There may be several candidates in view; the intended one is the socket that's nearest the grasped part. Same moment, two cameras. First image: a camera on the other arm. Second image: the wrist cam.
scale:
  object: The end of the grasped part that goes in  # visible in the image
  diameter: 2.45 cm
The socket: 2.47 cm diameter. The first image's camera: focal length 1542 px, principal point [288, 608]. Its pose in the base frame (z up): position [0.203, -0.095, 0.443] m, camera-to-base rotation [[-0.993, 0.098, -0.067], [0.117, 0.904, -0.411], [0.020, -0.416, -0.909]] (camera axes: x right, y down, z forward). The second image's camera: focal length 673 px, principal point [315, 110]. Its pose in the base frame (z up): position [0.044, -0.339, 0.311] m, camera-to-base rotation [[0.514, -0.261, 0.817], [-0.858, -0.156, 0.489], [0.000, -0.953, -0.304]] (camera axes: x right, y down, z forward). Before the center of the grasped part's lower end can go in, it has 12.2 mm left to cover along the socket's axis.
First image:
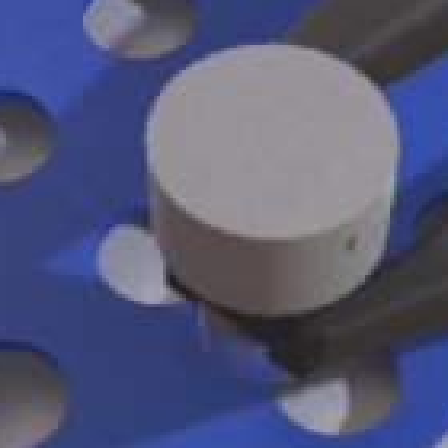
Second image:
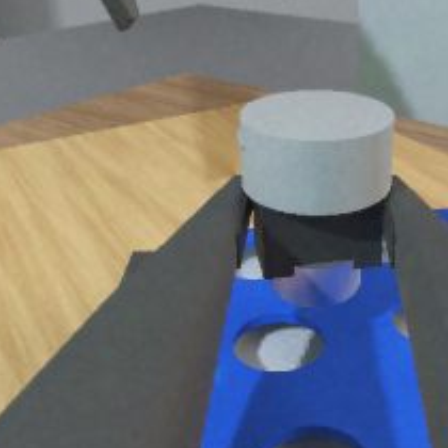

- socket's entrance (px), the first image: [336, 377]
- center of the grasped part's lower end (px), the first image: [266, 329]
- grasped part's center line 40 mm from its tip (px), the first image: [271, 178]
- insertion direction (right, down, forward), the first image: [-0.02, 0.42, 0.91]
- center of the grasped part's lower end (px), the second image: [315, 282]
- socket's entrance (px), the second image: [278, 340]
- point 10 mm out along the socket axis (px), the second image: [278, 308]
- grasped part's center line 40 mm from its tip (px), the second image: [316, 146]
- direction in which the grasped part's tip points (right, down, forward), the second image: [-0.01, 0.95, 0.32]
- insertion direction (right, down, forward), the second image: [0.00, 0.95, 0.30]
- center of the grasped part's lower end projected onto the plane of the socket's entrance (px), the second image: [315, 320]
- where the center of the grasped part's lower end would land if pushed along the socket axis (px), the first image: [266, 366]
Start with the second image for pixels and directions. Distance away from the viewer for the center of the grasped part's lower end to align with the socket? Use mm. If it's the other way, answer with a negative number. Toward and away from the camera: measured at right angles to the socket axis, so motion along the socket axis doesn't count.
-8.7
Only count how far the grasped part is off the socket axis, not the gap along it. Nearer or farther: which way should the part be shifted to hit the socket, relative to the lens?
Nearer
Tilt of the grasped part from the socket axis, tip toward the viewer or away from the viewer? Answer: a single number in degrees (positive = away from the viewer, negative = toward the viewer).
1
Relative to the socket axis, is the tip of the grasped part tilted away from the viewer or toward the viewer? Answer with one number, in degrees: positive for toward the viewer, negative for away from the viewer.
-1
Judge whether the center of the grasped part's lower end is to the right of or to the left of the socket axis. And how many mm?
right, 10.1 mm
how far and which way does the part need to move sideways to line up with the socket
10.1 mm left
